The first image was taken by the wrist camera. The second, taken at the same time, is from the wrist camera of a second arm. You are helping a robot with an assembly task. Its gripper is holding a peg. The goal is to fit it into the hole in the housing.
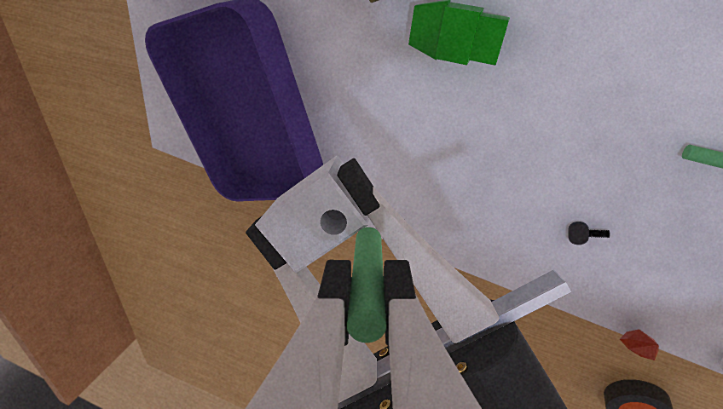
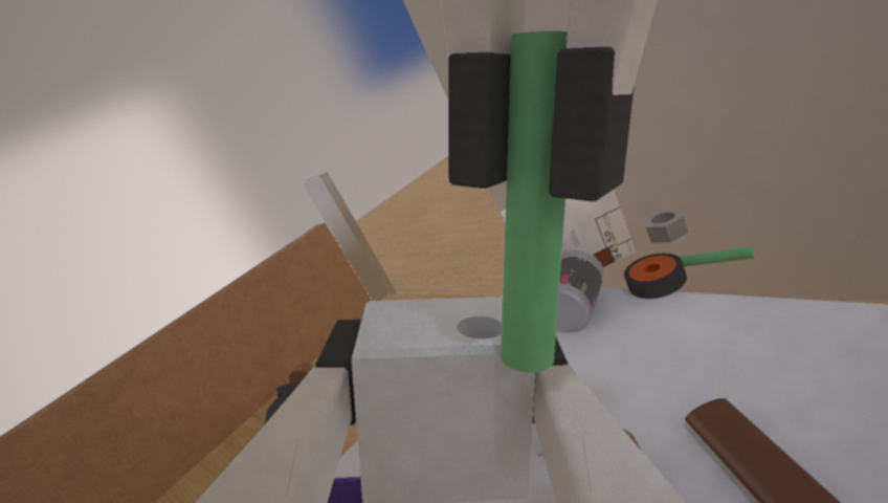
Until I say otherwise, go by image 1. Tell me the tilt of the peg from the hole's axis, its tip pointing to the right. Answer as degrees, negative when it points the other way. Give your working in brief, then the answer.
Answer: Tip at (368, 238)
50 mm back along its center line: (366, 323)
If it were straight, that would be at (365, 322)
The difference has a component of 1.7 px to the right
At about 4.31 px/mm, that's 1.7 / 4.31 = 0.4 mm
Its tail end leans asin(0.4 / 50) = 0° that way
Final answer: 0

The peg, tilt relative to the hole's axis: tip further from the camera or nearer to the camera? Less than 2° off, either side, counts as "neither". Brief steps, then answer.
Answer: Tip at (368, 238)
50 mm back along its center line: (366, 323)
If it were straight, that would be at (365, 322)
The difference has a component of 0.9 px further from the camera
At about 3.74 px/mm, that's 0.9 / 3.74 = 0.2 mm
Its tail end leans asin(0.2 / 50) = 0° that way
Final answer: neither

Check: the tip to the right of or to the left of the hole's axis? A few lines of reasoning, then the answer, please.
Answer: Tip at (368, 238), hole at (333, 222)
Gap along the axis ≈ 0.2 mm
Pushed straight in, it lands at (368, 238)
Its miss has a component of 37.2 px to the right
Scale that way ≈ 2.83 px/mm
Offset = 37.2 / 2.83 = 13.1 mm
Final answer: Right

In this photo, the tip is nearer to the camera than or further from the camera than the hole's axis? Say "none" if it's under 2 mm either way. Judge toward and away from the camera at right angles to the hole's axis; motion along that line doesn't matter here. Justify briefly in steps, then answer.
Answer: Image 1: tip at (368, 238), hole at (333, 222)
Image 2: tip at (526, 357), hole at (480, 327)
Let g be the gap along the axis, d the offset away from image 1's camera, and s the offset to the right in image 1
s ≈ 13.2 mm
In image 1 it looks 2.1 mm out along the axis: 0.36 g + 0.92 d - 0.12 s = 2.1
In image 2 it looks -5.0 mm out along the axis: 0.89 g - 0.37 d - 0.28 s = -5.0
Solving: g = 0.2 mm, d = 3.9 mm
Final answer: Further

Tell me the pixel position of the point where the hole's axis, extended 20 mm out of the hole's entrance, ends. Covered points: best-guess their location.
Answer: (326, 245)

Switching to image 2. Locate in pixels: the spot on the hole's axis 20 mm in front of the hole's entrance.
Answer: (482, 228)

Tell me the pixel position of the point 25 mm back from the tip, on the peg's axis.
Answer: (534, 216)

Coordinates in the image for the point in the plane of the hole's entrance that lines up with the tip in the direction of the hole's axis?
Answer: (526, 358)
